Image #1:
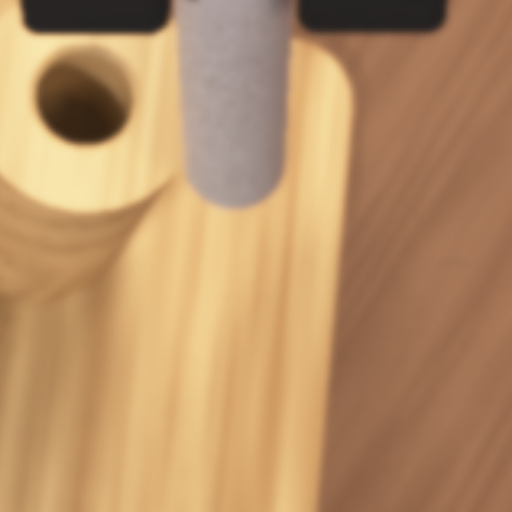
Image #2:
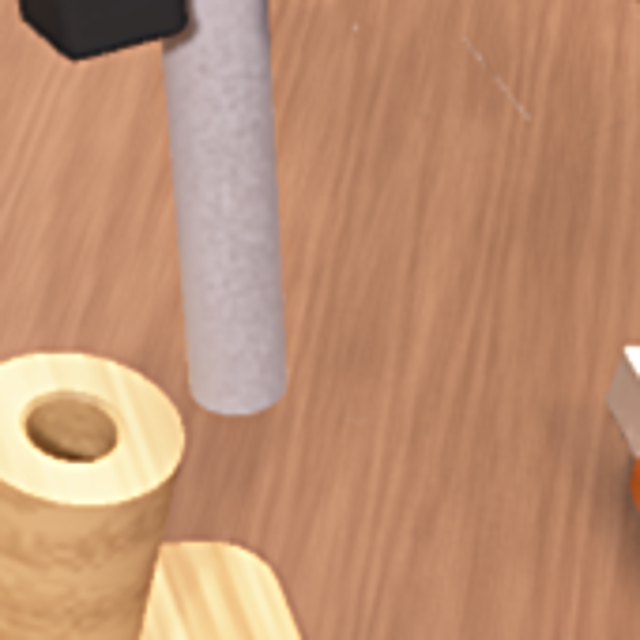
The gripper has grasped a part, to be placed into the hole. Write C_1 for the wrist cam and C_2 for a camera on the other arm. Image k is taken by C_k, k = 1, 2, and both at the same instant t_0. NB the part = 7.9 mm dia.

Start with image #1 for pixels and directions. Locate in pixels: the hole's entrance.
(85, 97)
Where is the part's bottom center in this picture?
(234, 167)
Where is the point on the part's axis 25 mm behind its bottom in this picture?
(234, 29)
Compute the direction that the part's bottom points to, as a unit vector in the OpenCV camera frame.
[0.00, 0.45, 0.89]
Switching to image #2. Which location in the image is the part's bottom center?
(239, 395)
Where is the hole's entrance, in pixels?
(73, 426)
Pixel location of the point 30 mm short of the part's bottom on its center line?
(217, 77)
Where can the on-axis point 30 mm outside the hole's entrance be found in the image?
(124, 138)
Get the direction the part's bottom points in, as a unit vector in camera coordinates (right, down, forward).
[0.16, 0.76, 0.63]
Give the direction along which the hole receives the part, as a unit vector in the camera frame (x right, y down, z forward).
[-0.07, 0.72, 0.69]
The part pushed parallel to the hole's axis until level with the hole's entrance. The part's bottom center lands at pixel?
(221, 469)
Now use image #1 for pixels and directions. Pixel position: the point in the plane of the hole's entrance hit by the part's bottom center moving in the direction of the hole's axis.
(214, 193)
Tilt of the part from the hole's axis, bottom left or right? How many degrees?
Right, 11°
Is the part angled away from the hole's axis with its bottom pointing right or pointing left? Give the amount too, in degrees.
Right, 11°
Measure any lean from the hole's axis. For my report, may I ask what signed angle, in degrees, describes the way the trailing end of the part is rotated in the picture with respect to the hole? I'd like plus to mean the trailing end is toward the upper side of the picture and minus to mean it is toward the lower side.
+7°
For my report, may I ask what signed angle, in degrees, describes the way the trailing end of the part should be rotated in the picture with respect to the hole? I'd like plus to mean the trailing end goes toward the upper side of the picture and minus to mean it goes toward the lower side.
-7°
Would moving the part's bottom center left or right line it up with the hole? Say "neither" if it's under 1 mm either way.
Left
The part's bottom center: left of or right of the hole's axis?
Right
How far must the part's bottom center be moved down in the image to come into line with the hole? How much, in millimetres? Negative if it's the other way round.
-7.5
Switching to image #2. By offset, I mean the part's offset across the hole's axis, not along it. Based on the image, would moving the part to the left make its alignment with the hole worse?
No
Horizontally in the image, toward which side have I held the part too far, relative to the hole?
The right.
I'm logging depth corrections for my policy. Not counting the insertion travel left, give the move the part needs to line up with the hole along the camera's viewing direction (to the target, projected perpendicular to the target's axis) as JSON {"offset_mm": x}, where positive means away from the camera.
{"offset_mm": 1.6}
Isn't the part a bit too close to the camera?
Yes
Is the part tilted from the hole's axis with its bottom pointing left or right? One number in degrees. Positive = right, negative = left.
13
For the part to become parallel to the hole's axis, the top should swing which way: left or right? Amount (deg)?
Right, 13°
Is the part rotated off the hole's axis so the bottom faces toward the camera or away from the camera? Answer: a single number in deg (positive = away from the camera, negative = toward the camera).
-1
